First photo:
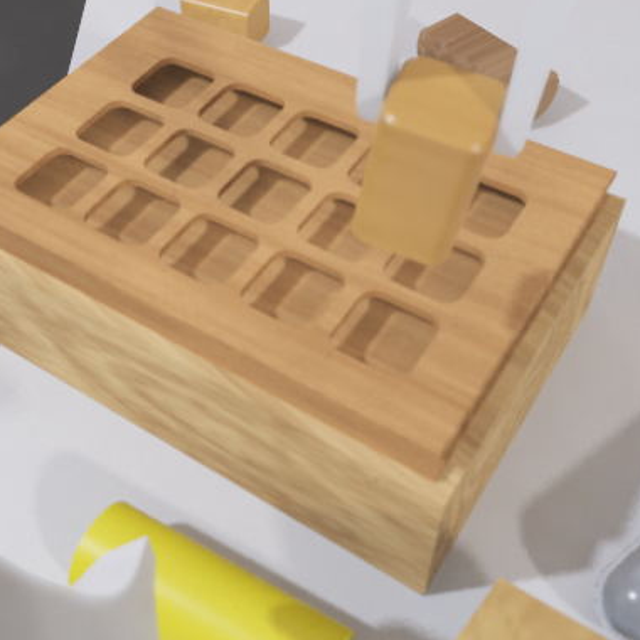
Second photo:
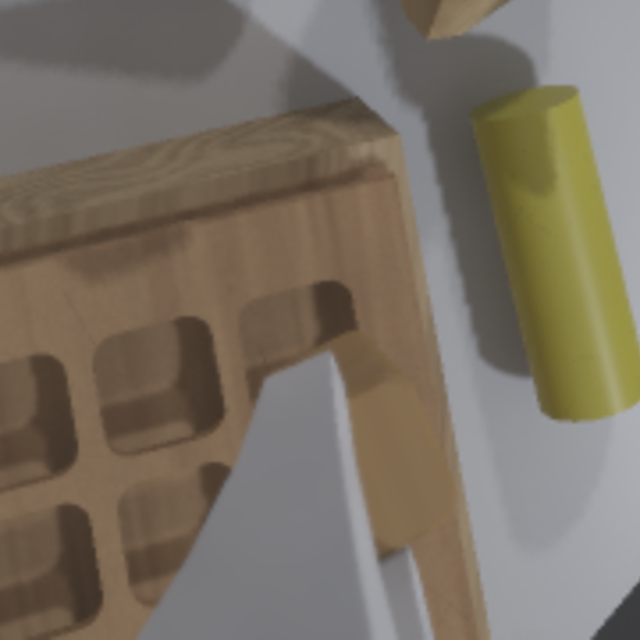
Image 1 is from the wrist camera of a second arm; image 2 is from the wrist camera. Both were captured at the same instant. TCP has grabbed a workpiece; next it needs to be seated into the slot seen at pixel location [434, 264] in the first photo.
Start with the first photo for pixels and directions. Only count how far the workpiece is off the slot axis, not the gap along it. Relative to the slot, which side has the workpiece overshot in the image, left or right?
Left
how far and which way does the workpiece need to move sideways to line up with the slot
5.0 mm right
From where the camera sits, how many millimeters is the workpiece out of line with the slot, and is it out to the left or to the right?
5.0 mm, to the left
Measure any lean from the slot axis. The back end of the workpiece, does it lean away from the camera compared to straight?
No
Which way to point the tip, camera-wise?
Toward the camera.
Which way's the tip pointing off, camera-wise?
Away from the camera.
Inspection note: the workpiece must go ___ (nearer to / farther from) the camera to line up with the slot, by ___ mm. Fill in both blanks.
Farther from, 17.4 mm
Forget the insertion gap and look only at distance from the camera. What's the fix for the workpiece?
Move it away from the camera.
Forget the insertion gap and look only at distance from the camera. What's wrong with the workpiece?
Too close to the camera.
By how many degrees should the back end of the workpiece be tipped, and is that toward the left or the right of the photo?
8°, toward the left.
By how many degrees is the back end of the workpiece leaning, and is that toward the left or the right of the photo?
8°, toward the right.
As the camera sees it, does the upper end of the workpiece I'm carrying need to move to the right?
No
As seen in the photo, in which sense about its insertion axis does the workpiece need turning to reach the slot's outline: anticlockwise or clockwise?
clockwise
